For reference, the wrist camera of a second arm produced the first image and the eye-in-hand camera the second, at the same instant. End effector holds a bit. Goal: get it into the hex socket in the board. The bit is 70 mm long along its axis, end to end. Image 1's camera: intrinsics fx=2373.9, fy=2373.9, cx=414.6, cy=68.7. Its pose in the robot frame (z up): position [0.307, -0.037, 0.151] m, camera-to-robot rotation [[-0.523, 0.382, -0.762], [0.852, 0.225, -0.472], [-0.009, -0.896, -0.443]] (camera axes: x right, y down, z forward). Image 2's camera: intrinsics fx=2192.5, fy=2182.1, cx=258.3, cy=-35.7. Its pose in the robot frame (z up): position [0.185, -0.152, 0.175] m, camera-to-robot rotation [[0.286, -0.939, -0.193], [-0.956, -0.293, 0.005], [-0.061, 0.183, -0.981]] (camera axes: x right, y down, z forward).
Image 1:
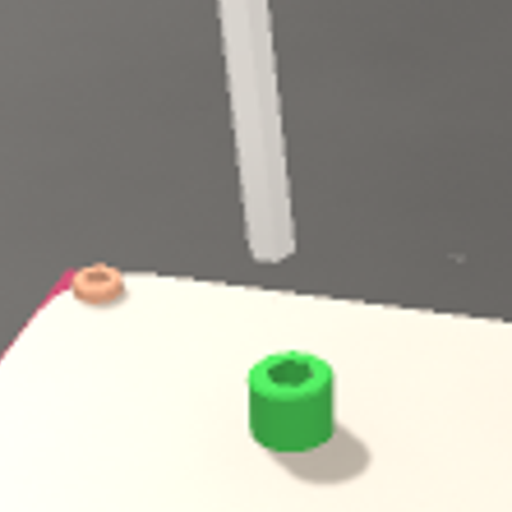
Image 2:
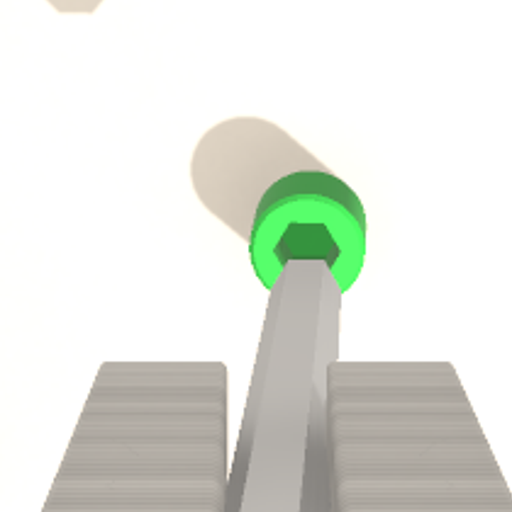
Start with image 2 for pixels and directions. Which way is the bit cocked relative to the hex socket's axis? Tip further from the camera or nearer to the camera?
Further
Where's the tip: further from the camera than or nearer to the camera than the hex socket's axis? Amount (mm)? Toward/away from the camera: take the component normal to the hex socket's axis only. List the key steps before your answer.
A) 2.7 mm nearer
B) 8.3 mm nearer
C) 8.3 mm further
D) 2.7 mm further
Image 2: tip at x=306, y=289, hex socket at x=306, y=251
Image 1: tip at x=272, y=249, hex socket at x=290, y=373
Let g be the gap along the axis, d the offset away from image 2's camera, and s the offset to the right in image 2
s ≈ 0.3 mm
In image 2 it looks 2.7 mm out along the axis: 0.31 g + 0.95 d = 2.7
In image 1 it looks 12.8 mm out along the axis: 0.83 g + 0.5 d + 0.24 s = 12.8
Solving: g = 17.0 mm, d = -2.7 mm
Answer: A
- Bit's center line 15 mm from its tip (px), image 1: x=258, y=132
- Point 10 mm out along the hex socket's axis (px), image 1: x=287, y=293
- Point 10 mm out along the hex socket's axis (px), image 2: x=301, y=292
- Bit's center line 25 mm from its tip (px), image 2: x=295, y=367
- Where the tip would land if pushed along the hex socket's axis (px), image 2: x=314, y=219
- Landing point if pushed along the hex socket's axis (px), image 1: x=277, y=385
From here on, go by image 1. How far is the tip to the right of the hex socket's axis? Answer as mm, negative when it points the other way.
-1.4
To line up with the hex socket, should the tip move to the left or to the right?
Right
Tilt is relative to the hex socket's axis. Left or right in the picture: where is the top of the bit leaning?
Left
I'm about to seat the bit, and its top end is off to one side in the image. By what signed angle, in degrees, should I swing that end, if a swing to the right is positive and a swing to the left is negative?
3°
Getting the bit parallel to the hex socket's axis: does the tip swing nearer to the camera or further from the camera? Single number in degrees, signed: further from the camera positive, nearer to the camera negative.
-8
